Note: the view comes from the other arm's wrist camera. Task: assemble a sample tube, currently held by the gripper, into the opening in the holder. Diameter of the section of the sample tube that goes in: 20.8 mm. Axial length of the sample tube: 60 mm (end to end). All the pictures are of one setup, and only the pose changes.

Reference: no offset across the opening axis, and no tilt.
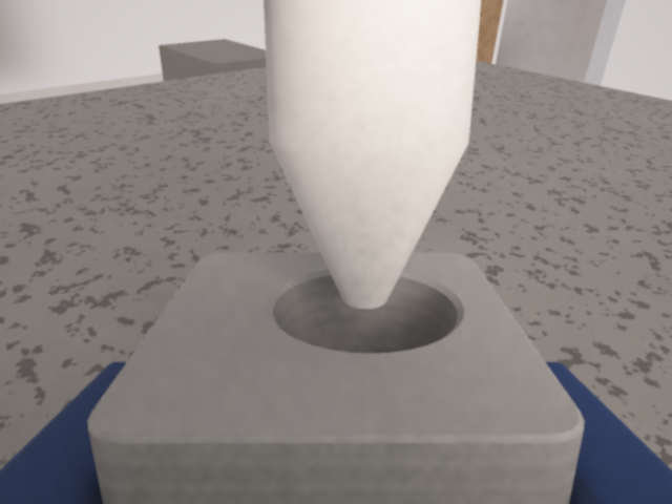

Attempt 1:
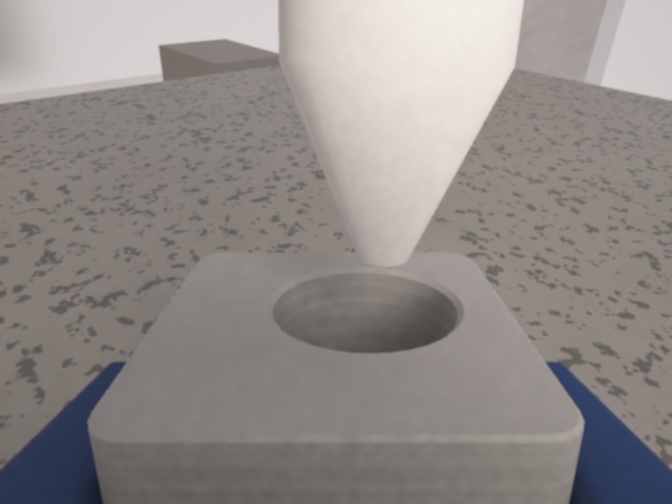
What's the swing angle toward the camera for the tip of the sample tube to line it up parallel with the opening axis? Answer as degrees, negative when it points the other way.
0
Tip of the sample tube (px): (382, 257)
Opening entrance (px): (364, 302)
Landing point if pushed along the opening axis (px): (380, 325)
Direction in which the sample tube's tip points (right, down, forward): [-0.02, 0.94, 0.34]

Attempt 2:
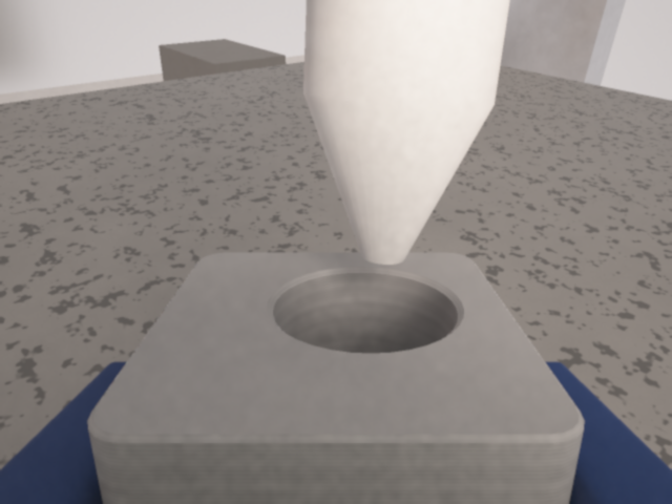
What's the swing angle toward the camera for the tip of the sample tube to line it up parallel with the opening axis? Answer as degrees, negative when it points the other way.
-1
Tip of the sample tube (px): (383, 257)
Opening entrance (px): (364, 302)
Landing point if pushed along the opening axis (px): (382, 289)
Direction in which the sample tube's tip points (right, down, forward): [-0.05, 0.94, 0.33]
